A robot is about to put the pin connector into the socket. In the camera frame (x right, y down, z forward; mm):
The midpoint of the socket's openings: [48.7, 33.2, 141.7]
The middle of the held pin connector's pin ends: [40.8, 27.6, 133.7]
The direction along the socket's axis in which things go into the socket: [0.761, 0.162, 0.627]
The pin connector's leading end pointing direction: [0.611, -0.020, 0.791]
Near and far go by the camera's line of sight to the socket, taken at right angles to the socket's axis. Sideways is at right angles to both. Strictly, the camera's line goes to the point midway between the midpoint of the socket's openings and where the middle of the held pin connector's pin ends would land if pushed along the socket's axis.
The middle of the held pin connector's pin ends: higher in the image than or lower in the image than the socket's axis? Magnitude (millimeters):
higher, 3.6 mm

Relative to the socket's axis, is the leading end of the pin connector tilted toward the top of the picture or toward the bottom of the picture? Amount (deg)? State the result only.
up, 12 degrees

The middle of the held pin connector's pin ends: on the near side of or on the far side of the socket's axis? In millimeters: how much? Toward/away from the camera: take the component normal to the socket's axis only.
near side, 1.7 mm

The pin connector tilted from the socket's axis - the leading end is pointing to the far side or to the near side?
far side
